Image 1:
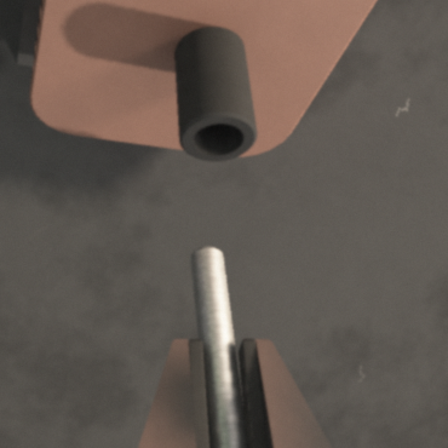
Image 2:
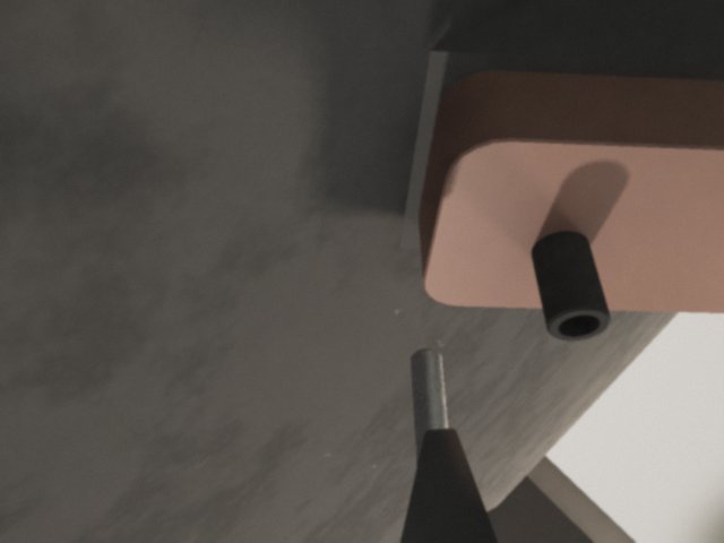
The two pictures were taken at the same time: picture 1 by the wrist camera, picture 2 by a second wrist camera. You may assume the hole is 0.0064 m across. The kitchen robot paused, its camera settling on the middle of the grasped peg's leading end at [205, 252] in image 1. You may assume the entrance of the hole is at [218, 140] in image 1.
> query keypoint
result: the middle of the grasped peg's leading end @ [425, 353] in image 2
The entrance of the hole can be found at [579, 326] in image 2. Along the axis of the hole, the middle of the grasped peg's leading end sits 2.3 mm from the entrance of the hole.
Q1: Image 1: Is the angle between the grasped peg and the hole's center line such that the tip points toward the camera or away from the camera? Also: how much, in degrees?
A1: toward, 0.3°
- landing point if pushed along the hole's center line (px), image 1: [204, 239]
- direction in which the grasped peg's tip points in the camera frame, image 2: [-0.01, -0.82, 0.58]
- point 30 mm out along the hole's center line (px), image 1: [242, 378]
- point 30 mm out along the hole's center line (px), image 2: [629, 525]
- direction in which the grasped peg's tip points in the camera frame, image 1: [-0.04, -0.80, 0.61]

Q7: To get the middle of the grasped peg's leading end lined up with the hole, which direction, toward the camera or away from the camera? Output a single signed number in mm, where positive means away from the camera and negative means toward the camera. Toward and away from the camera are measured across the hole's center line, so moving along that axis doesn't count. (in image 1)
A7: -24

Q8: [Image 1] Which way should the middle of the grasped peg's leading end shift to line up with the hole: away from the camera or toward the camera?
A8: toward
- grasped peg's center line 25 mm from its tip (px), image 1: [225, 422]
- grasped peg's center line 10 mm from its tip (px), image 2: [429, 412]

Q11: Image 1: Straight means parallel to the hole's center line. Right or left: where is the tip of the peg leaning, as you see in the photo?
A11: left

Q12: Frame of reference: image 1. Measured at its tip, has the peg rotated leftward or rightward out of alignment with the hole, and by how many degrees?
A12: Leftward, 2.0°

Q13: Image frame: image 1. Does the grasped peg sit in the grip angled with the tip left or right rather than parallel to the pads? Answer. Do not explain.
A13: left
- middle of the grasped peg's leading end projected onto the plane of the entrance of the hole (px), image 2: [424, 341]

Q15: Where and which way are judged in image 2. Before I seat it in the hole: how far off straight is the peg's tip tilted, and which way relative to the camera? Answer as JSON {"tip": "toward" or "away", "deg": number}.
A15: {"tip": "toward", "deg": 2.0}
